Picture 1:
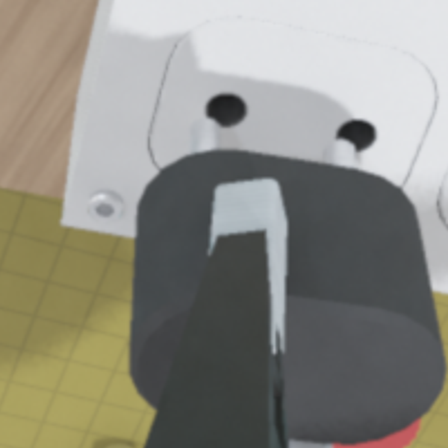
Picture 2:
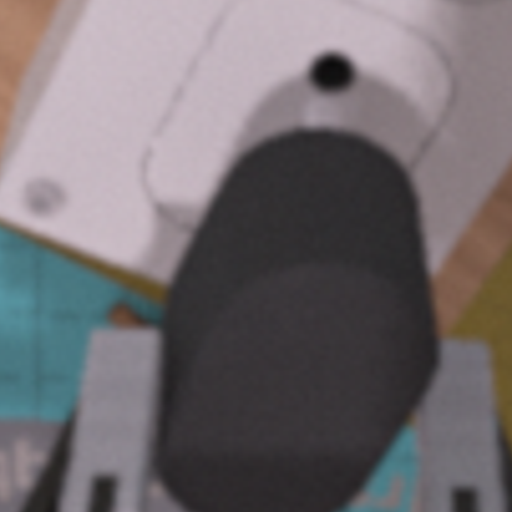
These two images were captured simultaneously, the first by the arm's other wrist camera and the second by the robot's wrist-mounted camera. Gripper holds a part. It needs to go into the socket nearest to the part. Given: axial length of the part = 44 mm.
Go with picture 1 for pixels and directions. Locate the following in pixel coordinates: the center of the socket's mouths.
(291, 123)

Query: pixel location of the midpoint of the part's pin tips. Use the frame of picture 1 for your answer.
(272, 139)

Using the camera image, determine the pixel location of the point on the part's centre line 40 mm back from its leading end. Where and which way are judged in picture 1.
(287, 350)

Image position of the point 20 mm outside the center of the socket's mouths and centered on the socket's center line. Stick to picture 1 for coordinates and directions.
(299, 214)

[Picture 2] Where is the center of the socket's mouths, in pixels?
(296, 133)

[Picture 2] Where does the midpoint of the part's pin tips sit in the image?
(287, 172)

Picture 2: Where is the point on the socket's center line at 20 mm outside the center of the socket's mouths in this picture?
(298, 226)

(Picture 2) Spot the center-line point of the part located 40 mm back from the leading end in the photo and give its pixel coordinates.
(292, 387)

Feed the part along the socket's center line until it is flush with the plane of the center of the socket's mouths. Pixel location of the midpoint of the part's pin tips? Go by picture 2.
(287, 152)

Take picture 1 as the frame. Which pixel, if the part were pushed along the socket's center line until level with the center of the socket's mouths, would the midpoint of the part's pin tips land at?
(271, 120)

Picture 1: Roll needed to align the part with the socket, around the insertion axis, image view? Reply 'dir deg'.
cw 2

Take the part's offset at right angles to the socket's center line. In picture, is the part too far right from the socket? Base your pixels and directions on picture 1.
No

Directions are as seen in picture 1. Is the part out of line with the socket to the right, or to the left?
left

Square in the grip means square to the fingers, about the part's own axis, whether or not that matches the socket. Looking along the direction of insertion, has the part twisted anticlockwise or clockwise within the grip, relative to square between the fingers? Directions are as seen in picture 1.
clockwise

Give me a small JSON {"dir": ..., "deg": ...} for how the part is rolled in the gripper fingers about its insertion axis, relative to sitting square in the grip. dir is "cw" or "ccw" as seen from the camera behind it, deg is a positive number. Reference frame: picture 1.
{"dir": "cw", "deg": 23}

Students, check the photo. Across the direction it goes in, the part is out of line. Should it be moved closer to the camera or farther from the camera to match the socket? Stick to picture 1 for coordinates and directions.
Farther

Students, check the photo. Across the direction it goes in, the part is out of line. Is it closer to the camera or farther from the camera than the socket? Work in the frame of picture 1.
Closer

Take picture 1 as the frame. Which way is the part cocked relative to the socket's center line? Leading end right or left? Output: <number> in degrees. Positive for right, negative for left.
0

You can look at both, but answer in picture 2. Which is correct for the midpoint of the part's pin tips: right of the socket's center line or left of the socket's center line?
Left

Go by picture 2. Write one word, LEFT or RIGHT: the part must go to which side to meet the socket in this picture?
RIGHT
